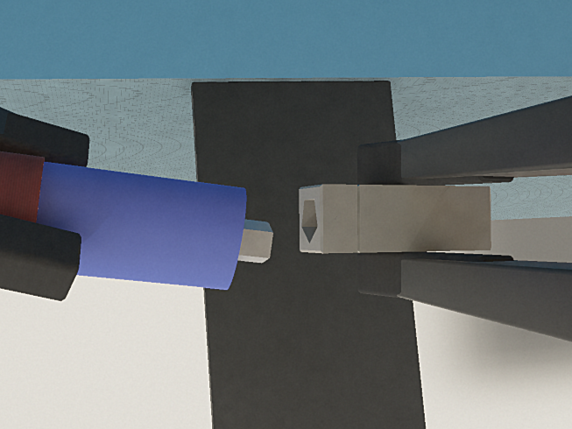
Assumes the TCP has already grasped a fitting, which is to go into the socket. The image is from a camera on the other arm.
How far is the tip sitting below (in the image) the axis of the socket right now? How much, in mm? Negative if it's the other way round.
+4.1
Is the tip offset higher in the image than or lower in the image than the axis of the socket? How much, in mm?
Lower, 4.1 mm
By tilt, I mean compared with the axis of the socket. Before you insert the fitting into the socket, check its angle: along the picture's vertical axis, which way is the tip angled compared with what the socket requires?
Down
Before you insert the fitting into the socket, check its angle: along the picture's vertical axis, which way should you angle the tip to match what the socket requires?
Up
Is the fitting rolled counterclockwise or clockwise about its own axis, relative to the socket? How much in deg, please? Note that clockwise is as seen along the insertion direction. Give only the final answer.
Clockwise, 23.9 degrees
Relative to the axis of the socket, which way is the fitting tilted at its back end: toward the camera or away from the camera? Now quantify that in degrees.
Away, 3.7 degrees
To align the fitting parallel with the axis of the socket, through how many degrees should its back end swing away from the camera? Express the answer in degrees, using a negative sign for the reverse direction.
-3.7
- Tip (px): (267, 243)
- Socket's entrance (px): (309, 219)
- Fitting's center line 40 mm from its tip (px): (18, 215)
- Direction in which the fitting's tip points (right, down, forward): [0.95, 0.12, 0.30]
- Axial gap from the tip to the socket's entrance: 7.6 mm
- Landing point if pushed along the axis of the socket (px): (309, 242)
